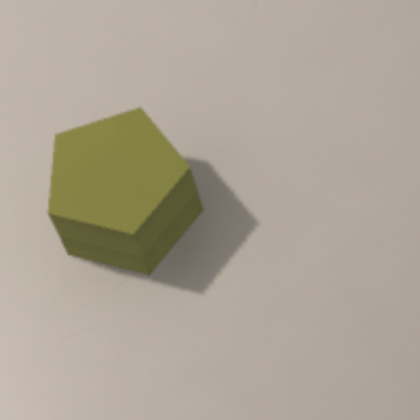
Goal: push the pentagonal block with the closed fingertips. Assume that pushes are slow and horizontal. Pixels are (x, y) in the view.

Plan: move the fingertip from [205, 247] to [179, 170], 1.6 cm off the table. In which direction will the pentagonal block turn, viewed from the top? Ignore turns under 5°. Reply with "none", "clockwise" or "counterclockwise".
counterclockwise
